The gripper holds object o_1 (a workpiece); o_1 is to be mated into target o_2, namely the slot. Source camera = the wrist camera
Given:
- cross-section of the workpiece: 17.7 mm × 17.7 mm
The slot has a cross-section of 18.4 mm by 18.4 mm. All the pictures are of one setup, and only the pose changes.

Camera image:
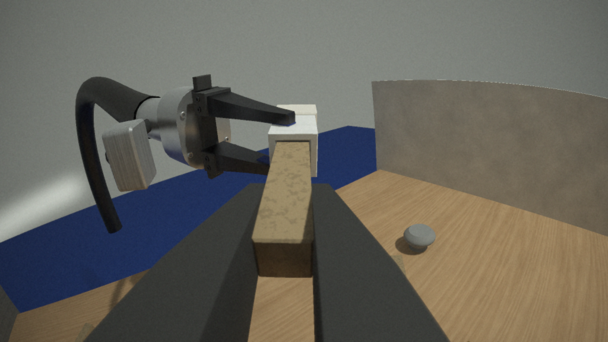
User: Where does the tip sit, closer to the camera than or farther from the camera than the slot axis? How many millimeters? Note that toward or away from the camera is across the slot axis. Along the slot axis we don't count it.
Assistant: 0 mm

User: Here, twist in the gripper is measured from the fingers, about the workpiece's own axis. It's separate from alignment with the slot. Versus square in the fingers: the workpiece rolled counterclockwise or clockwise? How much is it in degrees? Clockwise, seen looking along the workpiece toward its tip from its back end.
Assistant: 0°

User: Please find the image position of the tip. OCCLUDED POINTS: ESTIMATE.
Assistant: (293, 156)

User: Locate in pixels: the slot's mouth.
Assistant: (293, 156)

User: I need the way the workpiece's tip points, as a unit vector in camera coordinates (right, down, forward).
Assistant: [0.00, -0.46, 0.89]

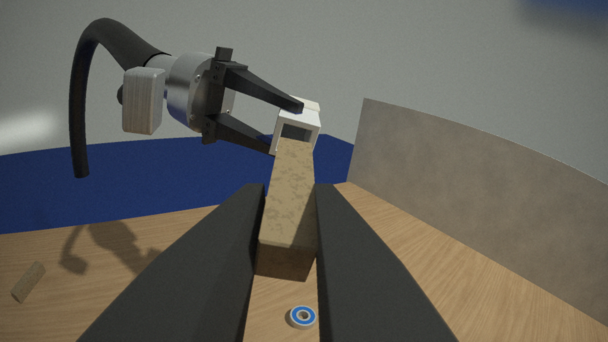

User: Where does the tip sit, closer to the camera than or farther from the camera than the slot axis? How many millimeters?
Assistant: 0 mm

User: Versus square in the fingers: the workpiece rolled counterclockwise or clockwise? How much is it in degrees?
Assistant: clockwise, 13°

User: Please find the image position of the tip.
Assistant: (292, 153)

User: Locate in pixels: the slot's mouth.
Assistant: (294, 140)

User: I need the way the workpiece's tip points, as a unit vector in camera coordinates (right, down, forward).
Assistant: [0.00, -0.50, 0.87]

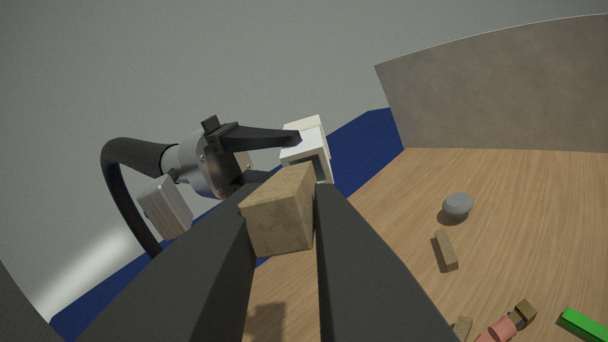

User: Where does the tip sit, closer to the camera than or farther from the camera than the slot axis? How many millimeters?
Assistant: 0 mm

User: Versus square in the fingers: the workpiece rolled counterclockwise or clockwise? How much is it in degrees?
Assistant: counterclockwise, 15°

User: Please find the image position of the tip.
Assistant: (300, 178)

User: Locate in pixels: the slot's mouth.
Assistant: (307, 171)

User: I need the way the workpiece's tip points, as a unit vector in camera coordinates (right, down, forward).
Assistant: [0.08, -0.15, 0.98]

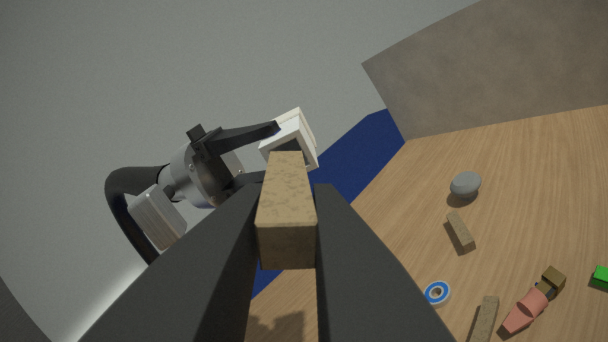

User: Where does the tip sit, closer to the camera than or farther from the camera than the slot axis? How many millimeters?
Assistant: farther, 2 mm

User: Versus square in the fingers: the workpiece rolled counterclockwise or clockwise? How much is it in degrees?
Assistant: 0°

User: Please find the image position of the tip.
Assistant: (286, 165)

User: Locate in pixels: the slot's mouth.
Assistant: (288, 157)

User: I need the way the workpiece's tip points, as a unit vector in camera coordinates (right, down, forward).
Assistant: [-0.07, -0.34, 0.94]

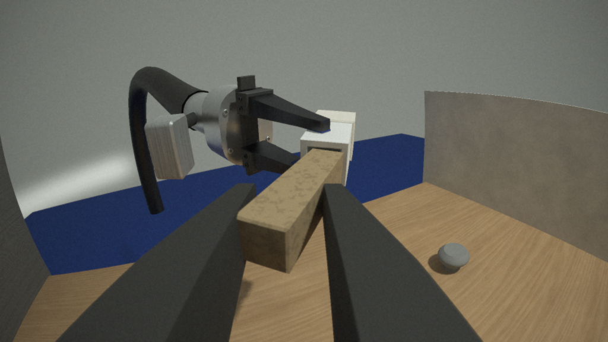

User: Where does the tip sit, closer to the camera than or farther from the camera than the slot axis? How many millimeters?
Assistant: closer, 1 mm

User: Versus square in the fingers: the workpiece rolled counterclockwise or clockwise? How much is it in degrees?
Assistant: clockwise, 2°

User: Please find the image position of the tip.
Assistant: (327, 165)

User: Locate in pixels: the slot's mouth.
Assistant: (323, 163)

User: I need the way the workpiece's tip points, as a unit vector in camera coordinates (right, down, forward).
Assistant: [0.34, -0.34, 0.88]

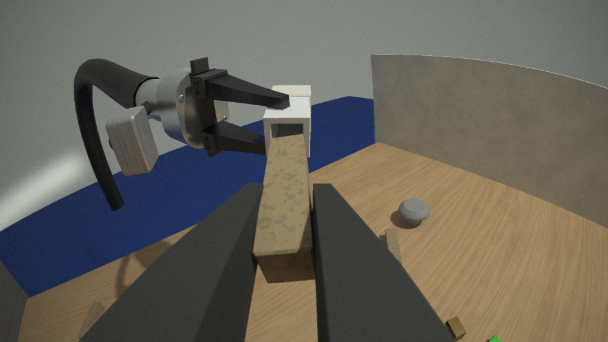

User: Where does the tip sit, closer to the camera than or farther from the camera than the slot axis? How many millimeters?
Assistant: farther, 1 mm

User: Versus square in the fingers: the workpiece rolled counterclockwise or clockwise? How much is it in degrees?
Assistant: counterclockwise, 8°

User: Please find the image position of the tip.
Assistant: (289, 149)

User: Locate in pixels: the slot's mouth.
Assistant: (287, 138)

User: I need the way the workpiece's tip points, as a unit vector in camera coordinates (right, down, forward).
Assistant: [-0.04, -0.55, 0.84]

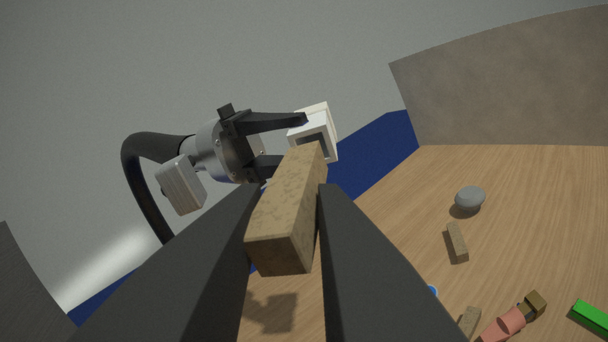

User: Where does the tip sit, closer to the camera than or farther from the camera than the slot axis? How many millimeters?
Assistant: closer, 4 mm

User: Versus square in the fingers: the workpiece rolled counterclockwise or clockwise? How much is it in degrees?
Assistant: counterclockwise, 19°

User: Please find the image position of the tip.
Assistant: (308, 157)

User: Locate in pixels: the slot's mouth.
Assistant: (312, 148)

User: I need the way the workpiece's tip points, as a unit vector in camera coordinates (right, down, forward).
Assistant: [0.15, -0.44, 0.89]

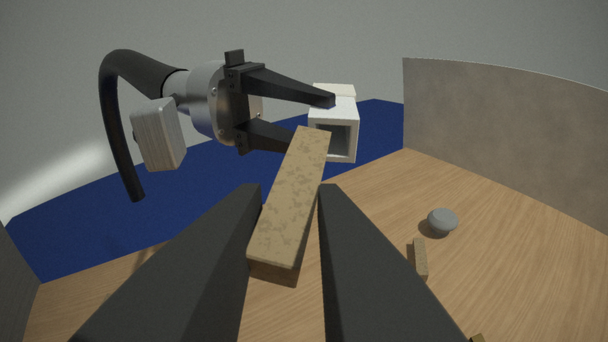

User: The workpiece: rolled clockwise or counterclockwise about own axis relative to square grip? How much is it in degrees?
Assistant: clockwise, 6°

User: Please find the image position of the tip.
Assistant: (313, 141)

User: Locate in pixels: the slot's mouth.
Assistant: (332, 141)

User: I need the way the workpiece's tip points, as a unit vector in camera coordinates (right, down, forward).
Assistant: [0.20, -0.65, 0.73]
